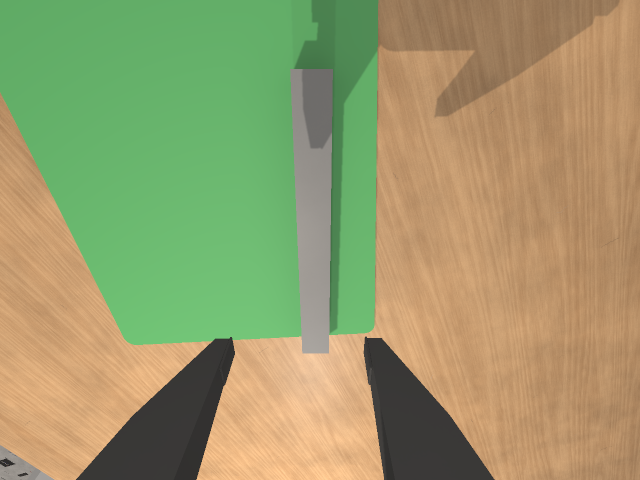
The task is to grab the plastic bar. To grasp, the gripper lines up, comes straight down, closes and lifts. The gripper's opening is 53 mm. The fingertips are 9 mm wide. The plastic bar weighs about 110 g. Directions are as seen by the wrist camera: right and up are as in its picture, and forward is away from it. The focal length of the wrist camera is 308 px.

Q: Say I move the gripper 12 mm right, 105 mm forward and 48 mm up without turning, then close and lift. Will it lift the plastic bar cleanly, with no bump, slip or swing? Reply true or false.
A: true

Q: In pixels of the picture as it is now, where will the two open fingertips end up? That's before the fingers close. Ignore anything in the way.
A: [289, 232] and [360, 232]
